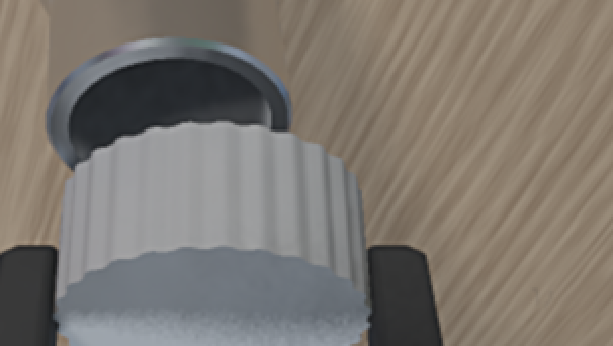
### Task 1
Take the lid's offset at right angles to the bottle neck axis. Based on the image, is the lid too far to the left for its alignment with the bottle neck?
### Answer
No

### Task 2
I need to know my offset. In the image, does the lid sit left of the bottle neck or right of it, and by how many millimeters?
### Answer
Right of it, 3.9 mm

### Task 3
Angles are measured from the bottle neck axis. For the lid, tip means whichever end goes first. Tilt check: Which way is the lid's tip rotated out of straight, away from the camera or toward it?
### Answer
The tip is rotated 7° toward the camera.

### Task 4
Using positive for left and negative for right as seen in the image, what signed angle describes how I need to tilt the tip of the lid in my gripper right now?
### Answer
4°

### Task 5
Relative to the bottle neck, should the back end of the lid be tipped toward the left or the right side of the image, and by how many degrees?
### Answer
Toward the right side, 4 degrees

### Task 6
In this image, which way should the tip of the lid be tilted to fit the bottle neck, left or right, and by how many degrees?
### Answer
Left, 4 degrees

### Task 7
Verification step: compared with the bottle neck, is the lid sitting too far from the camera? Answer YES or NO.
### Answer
YES
